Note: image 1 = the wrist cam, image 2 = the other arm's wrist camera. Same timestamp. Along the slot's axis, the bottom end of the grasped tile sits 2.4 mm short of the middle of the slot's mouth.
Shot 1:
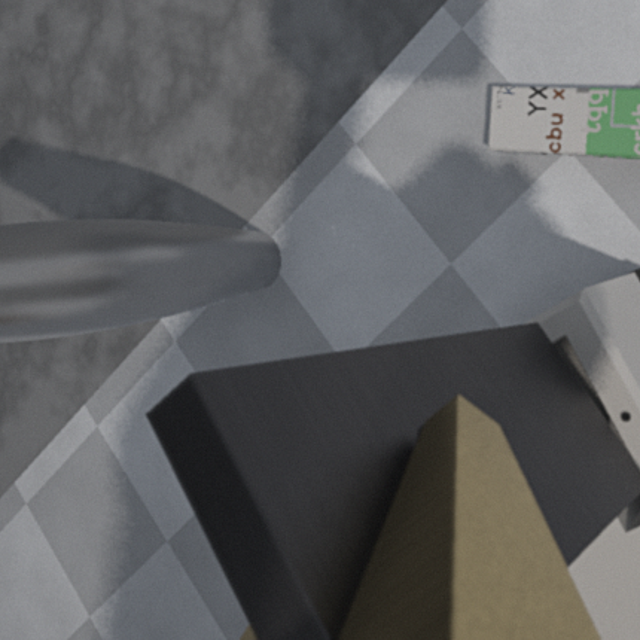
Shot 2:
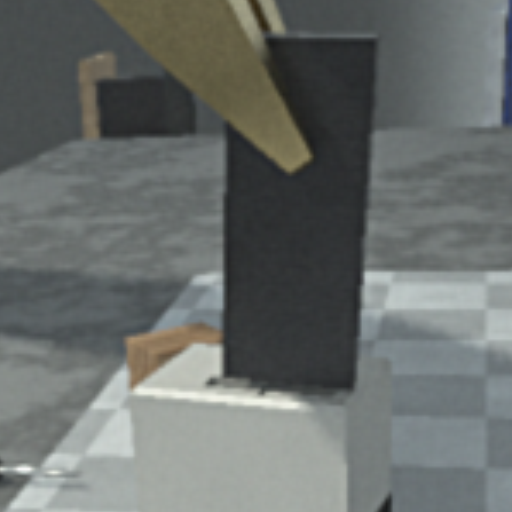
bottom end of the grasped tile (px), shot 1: (578, 409)
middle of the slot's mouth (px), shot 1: (595, 432)
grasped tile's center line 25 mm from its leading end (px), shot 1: (530, 433)
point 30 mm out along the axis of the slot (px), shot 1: (541, 481)
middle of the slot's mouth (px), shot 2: (270, 386)
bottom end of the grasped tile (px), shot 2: (288, 379)
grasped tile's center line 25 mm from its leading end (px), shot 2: (292, 292)
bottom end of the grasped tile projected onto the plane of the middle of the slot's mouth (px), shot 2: (288, 387)
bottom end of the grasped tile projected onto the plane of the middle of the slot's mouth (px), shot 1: (582, 406)

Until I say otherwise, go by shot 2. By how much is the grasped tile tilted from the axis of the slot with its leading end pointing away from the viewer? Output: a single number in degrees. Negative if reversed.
3

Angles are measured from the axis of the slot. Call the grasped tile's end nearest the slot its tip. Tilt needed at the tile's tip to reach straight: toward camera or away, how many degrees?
Toward, 3°

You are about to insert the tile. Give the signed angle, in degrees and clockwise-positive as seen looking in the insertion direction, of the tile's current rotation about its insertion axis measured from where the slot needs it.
-9°

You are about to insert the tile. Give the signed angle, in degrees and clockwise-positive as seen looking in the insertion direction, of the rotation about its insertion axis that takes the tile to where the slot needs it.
+9°

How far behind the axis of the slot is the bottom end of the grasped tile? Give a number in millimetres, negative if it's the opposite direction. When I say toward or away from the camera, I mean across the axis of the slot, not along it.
-2.0

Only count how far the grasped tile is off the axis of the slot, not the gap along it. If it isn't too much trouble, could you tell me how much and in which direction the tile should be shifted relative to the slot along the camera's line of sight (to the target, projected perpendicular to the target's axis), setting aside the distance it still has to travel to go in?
2.0 mm away from the camera

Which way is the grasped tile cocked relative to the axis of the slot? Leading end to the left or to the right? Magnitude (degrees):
left, 3 deg

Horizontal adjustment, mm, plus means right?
-4.9 mm
